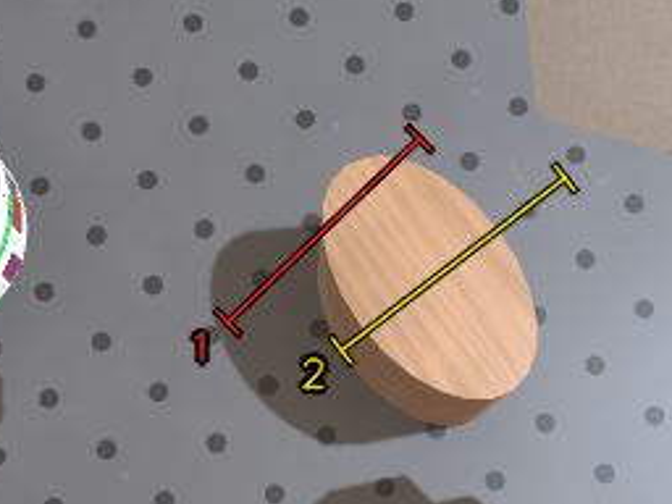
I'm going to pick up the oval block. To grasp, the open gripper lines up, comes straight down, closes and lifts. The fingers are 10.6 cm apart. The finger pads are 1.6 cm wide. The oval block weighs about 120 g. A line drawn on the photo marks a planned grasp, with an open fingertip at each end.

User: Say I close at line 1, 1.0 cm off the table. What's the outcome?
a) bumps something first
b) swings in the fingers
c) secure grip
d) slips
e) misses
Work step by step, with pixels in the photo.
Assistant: Open fingertips: [227, 322] and [419, 138]
Way in: clear.
The fingers overlap it by 3.5 cm from their tips.
They meet a corner or a slope.
That's too steep for friction to hold.
Answer: d
